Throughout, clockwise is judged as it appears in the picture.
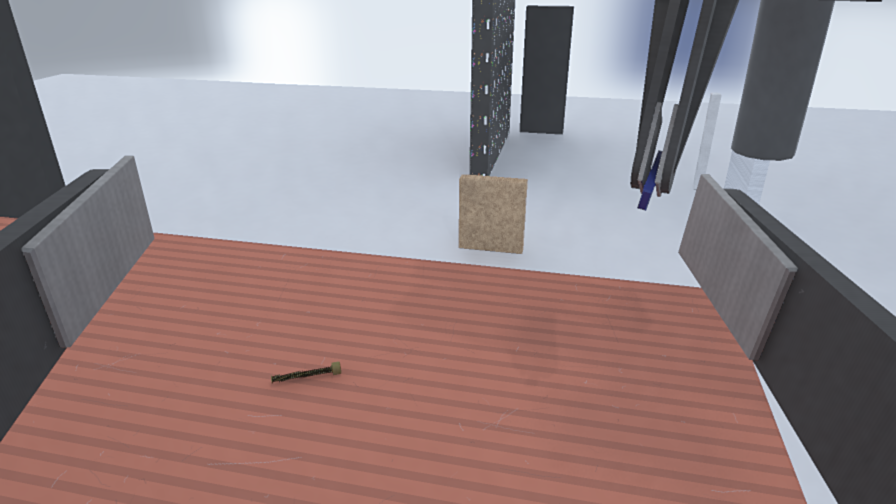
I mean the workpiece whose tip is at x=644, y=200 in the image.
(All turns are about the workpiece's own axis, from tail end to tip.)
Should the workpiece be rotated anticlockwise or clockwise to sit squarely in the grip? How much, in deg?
anticlockwise, 9°

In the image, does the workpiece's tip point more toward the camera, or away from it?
toward

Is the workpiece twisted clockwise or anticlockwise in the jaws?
clockwise
